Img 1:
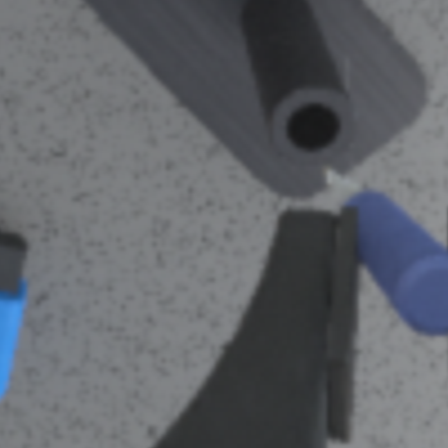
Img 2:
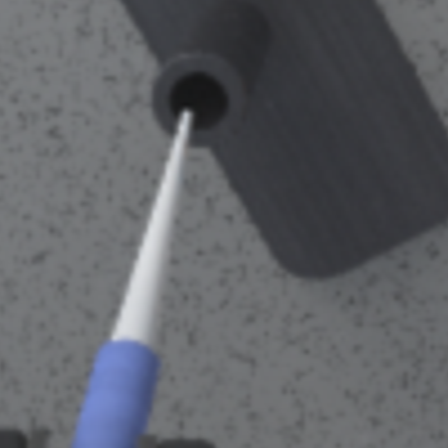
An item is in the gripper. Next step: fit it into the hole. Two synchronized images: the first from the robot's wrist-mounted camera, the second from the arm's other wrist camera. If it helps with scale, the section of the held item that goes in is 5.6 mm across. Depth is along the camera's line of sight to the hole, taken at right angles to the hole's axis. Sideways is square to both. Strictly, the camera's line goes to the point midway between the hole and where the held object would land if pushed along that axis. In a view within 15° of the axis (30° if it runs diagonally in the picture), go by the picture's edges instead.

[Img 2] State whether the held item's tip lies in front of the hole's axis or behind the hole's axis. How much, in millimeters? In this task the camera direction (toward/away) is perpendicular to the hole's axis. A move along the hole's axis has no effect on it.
1.3 mm in front
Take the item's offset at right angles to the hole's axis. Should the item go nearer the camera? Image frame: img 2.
No
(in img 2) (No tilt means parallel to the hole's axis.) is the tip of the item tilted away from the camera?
no
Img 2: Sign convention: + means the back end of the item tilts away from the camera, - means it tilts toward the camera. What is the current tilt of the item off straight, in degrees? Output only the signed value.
+21.0
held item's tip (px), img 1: [325, 170]
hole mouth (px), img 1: [313, 127]
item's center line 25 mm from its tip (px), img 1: [345, 192]
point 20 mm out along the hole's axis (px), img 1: [332, 183]
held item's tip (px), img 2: [187, 114]
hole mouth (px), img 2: [198, 101]
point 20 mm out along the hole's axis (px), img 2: [180, 136]
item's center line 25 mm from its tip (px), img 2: [161, 228]
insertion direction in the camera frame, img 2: [0.23, -0.22, 0.95]
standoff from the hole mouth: 13.0 mm
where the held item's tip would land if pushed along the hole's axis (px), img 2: [199, 93]
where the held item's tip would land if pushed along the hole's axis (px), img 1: [313, 134]
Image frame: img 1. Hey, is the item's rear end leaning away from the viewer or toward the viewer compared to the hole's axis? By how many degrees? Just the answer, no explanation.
22.7 degrees toward
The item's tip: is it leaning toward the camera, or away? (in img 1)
away
